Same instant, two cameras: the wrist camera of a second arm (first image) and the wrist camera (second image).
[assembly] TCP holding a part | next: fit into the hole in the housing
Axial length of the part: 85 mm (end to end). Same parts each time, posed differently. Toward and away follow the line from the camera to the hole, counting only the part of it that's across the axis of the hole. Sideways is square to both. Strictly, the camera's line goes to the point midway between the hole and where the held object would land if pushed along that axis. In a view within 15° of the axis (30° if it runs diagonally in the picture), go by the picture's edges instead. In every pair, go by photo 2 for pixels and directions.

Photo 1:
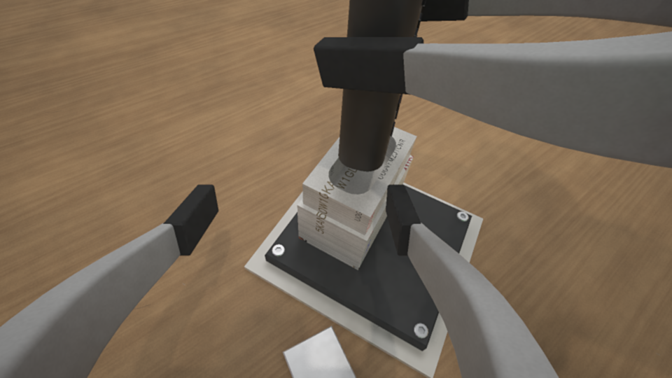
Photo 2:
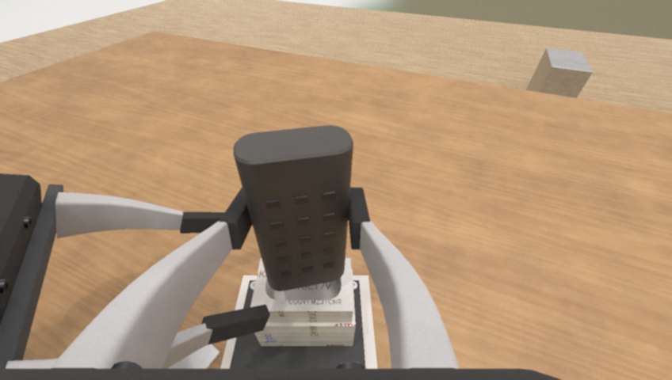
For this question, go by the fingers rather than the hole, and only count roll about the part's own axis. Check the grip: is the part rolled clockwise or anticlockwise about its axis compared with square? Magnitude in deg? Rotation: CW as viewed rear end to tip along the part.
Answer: Anticlockwise, 12.7°

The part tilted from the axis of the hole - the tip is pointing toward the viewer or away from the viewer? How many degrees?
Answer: Toward, 1.8°

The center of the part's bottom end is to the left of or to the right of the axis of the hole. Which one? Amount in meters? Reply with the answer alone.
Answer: Right, 0.002 m

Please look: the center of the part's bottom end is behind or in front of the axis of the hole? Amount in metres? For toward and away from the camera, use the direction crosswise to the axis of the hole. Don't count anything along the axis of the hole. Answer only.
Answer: Behind, 0.001 m

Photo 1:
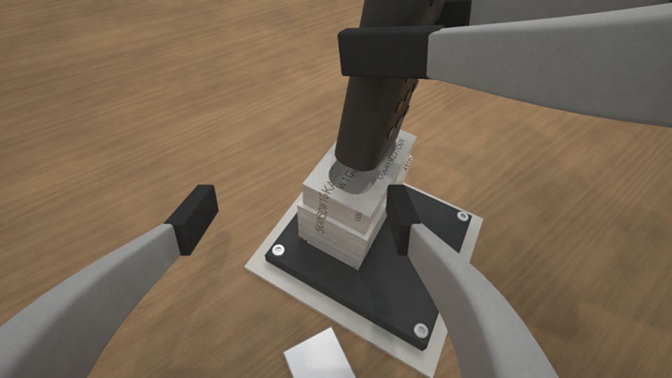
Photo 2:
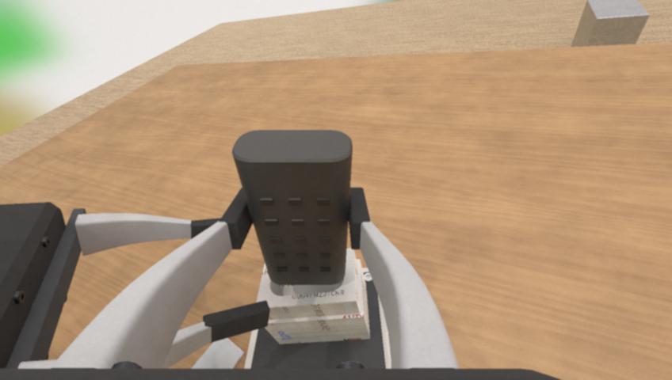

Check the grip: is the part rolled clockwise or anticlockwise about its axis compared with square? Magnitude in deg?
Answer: 0.0°

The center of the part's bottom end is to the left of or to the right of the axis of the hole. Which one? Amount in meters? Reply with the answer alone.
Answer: Right, 0.002 m

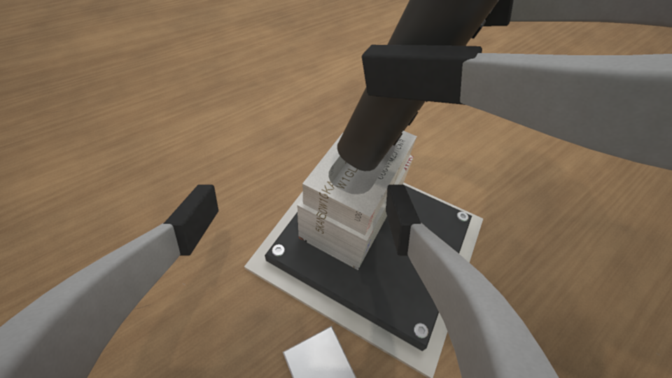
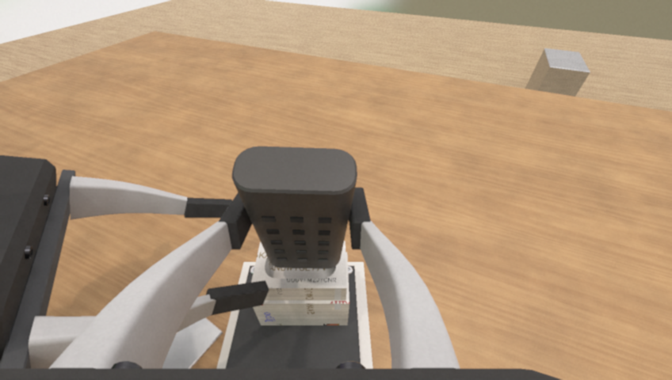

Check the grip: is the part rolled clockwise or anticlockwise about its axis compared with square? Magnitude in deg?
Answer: Clockwise, 0.3°

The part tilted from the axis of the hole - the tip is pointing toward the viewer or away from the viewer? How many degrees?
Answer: Away, 14.4°

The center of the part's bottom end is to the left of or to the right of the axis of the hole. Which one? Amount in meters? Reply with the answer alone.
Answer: Right, 0.003 m

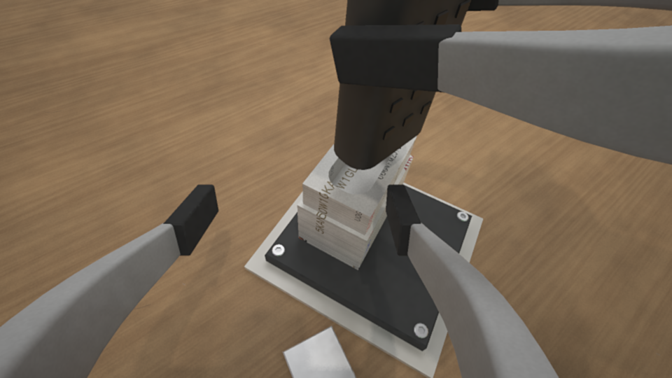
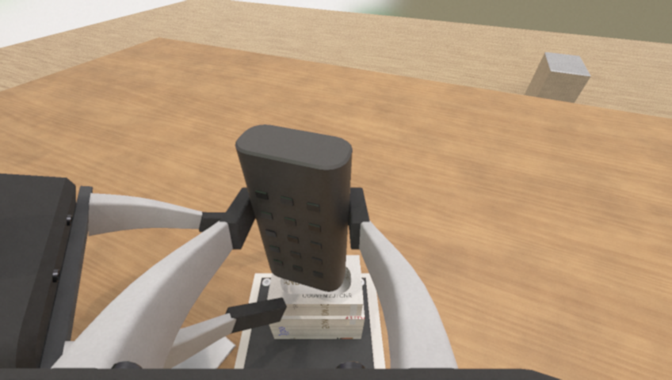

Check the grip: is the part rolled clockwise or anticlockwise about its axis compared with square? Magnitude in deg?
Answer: Clockwise, 18.0°

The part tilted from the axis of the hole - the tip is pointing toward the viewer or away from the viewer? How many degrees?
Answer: 0.0°

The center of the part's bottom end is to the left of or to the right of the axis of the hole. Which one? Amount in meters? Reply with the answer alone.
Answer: Left, 0.005 m

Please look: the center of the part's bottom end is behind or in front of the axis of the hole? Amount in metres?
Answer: In front, 0.005 m
